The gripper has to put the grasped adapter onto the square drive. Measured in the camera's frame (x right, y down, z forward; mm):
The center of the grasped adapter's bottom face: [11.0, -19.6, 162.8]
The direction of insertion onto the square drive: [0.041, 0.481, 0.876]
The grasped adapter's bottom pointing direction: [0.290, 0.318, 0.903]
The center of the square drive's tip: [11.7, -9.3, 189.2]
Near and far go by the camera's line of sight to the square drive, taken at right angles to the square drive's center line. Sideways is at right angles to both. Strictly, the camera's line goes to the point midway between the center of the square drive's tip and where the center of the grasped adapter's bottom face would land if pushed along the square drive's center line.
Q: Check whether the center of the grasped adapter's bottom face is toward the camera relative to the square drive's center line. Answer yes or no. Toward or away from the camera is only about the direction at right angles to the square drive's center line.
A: Yes
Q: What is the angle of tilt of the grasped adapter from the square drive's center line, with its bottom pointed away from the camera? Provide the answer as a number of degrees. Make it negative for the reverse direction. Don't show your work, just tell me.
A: +10
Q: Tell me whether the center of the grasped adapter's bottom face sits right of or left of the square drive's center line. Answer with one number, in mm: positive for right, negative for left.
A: +1
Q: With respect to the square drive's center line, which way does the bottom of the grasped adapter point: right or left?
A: Right
